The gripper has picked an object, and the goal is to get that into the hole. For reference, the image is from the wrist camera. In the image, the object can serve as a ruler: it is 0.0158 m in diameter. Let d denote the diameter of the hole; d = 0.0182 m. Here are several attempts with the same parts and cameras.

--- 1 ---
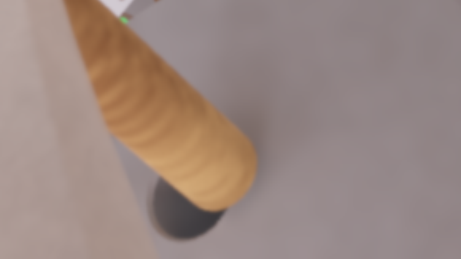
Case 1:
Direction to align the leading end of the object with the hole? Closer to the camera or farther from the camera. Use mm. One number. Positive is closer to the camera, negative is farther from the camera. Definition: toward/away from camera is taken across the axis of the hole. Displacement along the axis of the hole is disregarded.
-4.0
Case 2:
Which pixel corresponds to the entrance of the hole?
(188, 189)

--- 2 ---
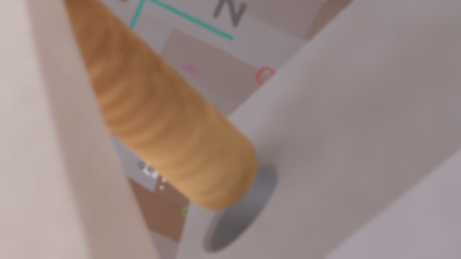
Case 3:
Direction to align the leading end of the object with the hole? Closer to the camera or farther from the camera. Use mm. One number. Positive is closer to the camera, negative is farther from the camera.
5.2
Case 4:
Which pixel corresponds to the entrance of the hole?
(240, 207)

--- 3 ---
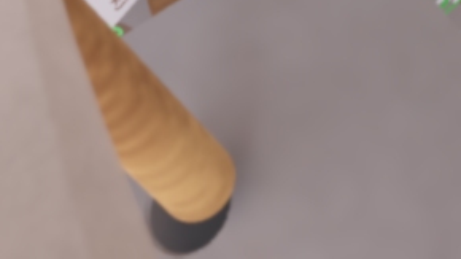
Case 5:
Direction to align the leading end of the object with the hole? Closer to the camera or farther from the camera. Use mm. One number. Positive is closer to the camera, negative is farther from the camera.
-2.4
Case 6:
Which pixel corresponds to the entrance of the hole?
(186, 203)

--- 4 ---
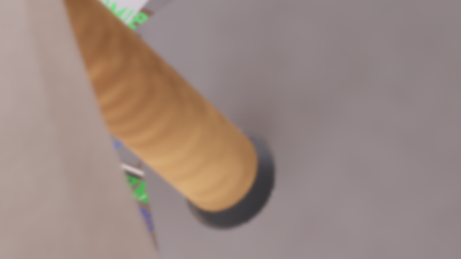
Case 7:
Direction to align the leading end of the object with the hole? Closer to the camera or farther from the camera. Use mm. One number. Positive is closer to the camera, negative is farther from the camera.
0.0
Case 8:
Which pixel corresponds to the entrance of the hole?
(229, 177)

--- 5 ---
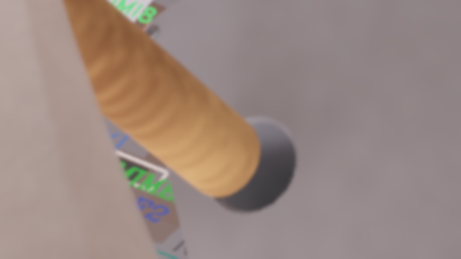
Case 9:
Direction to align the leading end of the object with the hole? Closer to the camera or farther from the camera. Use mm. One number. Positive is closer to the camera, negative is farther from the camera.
-0.9
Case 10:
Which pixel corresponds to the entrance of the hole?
(250, 162)

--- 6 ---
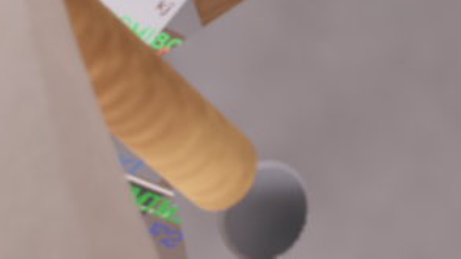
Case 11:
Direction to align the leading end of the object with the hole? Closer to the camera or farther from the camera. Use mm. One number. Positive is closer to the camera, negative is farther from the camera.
0.6
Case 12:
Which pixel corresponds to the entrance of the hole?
(261, 209)

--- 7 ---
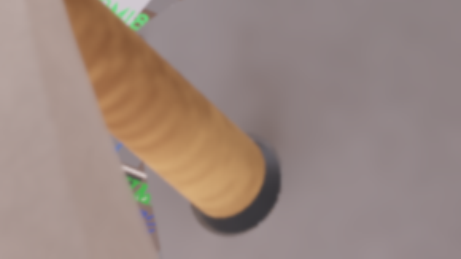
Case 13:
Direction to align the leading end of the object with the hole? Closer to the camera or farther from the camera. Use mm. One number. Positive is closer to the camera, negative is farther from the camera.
-0.1
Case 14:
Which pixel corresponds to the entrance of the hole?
(234, 182)

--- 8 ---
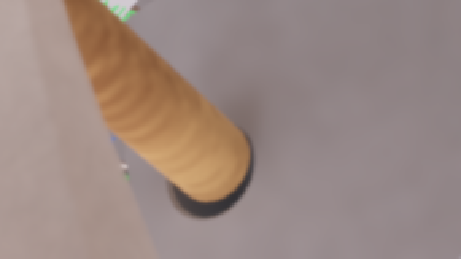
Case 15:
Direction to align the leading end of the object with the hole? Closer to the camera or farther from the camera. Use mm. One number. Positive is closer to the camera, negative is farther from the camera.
-0.8
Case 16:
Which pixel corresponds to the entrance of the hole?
(209, 168)
